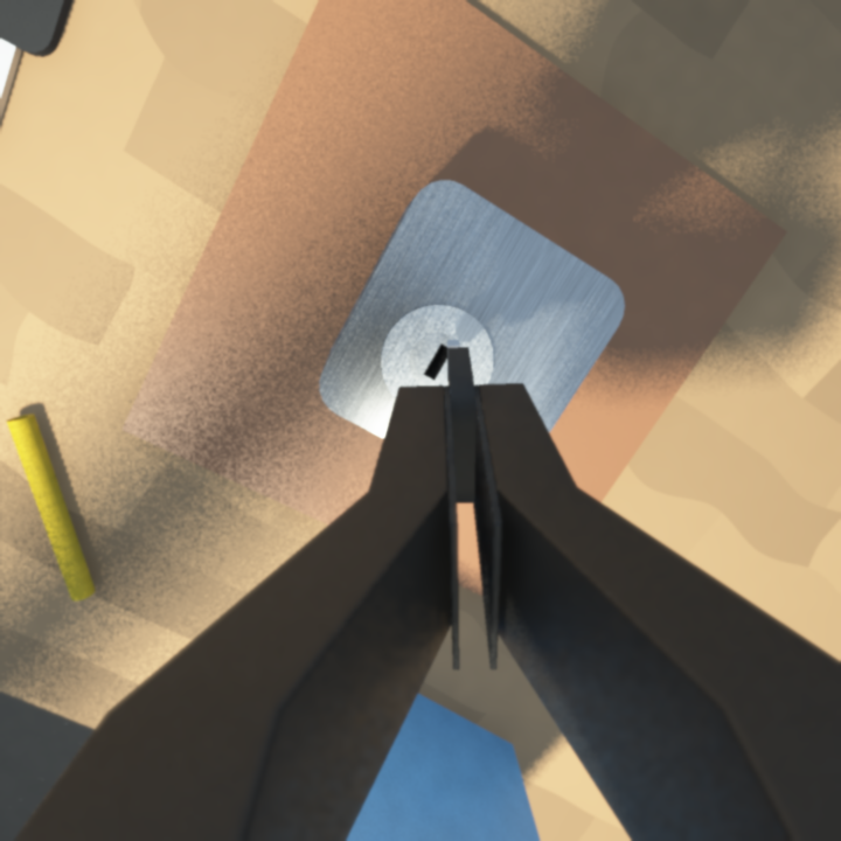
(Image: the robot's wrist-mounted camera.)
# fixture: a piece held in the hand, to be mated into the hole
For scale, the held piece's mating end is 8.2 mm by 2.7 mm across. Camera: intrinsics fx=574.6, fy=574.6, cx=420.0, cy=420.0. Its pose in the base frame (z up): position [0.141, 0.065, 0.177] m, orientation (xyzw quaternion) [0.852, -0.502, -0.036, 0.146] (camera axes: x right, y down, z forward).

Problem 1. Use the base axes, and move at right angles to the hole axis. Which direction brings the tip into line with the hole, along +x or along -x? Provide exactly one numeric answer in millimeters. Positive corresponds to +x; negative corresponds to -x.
-5.9
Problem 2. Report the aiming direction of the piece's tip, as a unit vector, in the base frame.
[0.21, 0.00, -0.98]
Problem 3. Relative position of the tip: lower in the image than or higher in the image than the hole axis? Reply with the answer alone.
Higher
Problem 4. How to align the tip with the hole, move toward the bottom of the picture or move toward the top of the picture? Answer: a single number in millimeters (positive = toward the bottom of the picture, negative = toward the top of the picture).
5.1
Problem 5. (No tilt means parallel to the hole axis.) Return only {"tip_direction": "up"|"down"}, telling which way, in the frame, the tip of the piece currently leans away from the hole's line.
{"tip_direction": "up"}
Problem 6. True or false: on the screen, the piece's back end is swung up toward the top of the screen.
False
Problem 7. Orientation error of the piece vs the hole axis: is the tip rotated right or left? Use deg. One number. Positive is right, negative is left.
5.9
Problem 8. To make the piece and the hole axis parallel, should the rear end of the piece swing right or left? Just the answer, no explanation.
Right
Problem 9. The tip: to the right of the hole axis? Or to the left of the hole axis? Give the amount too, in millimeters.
Right, 2.9 mm
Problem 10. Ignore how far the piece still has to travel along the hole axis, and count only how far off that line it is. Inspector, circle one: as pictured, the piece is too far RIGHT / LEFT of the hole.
Right
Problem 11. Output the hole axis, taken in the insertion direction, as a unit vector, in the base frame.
[0.00, 0.00, -1.00]
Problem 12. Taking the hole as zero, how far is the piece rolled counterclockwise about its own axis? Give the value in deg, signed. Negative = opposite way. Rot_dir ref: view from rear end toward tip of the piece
32.2
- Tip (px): x=452, y=344
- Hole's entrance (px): x=437, y=362
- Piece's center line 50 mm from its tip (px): x=462, y=453
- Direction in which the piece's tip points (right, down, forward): [0.02, -0.46, 0.89]
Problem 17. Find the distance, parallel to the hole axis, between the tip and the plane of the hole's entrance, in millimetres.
Unclear when looking along the axis: about 0 to 9 mm. A side view would settle it.
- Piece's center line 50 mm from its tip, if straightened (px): x=498, y=397
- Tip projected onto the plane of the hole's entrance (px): x=449, y=341
